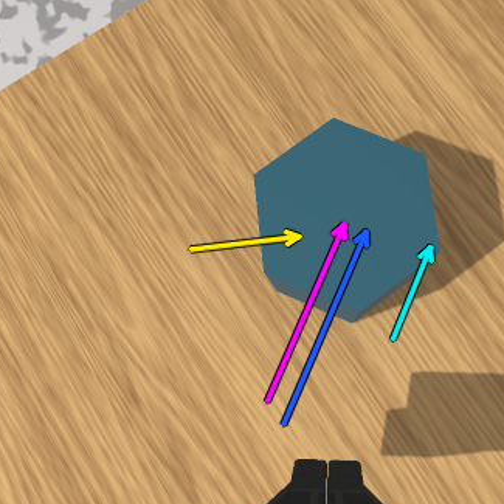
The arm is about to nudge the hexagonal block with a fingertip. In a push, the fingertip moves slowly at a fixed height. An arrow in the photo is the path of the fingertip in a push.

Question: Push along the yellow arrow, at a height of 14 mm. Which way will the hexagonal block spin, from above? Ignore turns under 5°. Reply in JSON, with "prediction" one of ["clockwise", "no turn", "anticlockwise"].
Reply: {"prediction": "no turn"}
